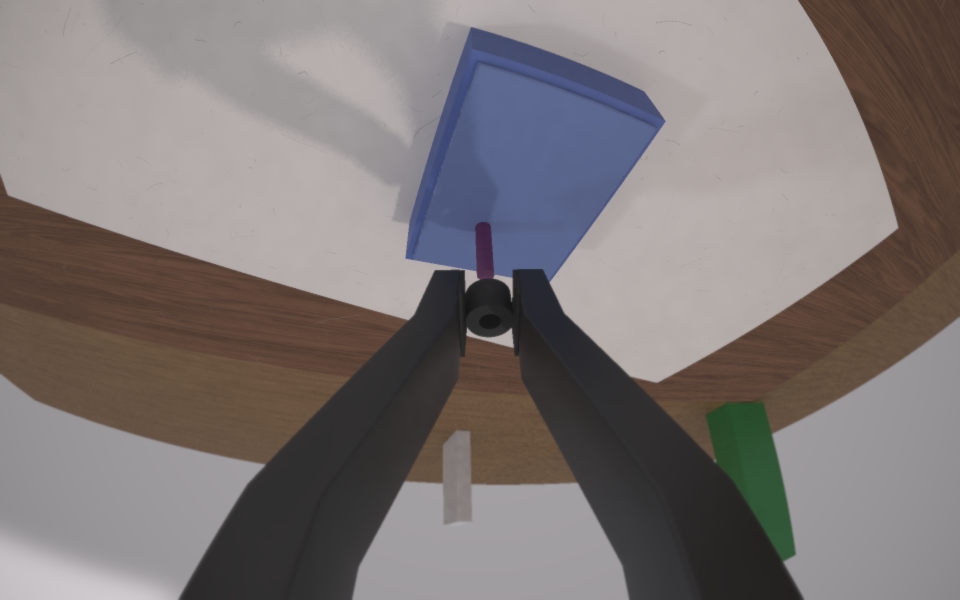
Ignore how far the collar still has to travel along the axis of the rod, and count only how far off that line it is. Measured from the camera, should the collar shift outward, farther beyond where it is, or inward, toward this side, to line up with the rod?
Outward

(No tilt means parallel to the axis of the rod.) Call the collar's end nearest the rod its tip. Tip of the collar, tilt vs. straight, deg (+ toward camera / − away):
-11°

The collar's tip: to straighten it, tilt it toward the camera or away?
Toward, by 11°.
